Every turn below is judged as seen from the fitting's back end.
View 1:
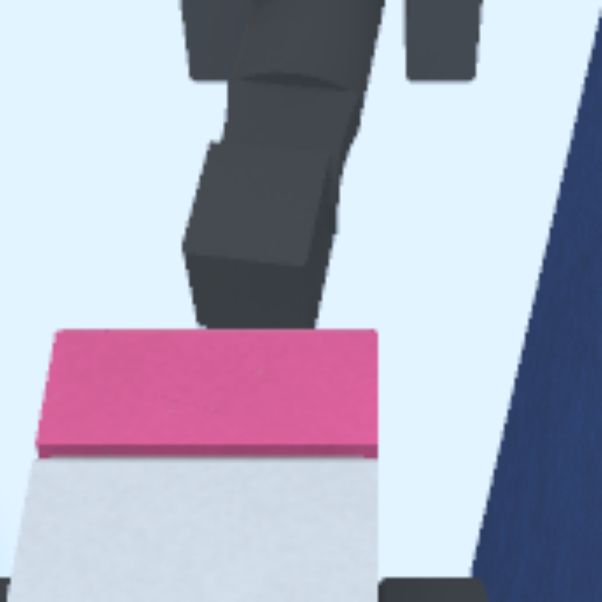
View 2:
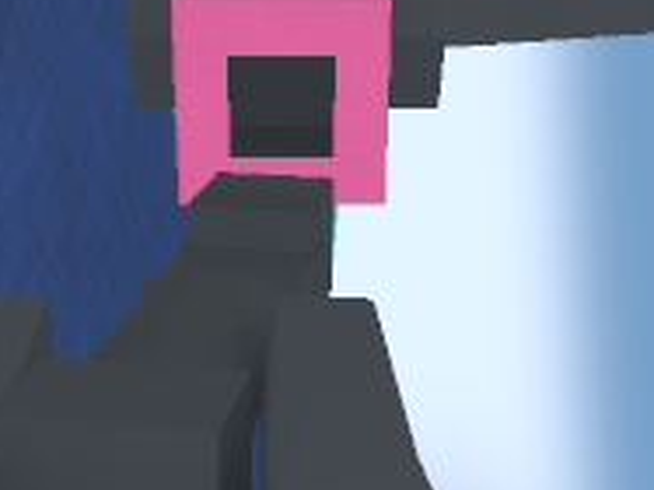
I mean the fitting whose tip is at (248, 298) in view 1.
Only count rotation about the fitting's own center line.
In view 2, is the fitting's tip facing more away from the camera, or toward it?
Away
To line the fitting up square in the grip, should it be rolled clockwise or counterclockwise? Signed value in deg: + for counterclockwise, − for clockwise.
0.6
